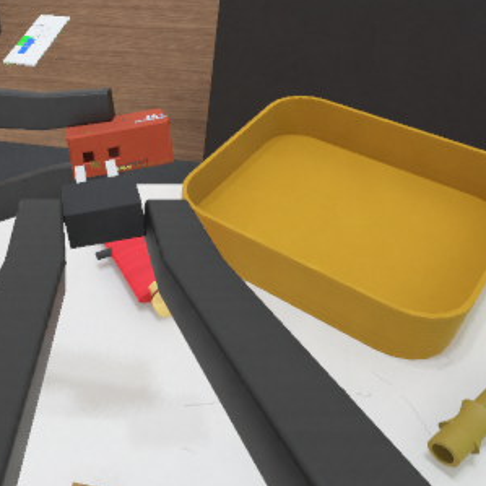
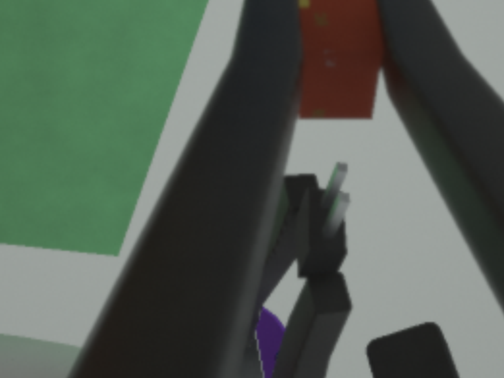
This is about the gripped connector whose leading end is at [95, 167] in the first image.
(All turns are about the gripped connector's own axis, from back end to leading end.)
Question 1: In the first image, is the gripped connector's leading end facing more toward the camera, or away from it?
away
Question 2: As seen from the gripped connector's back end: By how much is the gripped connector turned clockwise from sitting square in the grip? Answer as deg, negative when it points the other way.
-11.8
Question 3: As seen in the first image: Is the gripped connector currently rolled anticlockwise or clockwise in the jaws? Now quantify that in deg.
11.8° anticlockwise
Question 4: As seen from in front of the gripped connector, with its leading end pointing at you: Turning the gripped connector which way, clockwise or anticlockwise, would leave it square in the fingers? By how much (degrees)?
11.8° anticlockwise
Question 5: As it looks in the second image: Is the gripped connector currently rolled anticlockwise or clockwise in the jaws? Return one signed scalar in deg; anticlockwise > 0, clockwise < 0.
-11.8
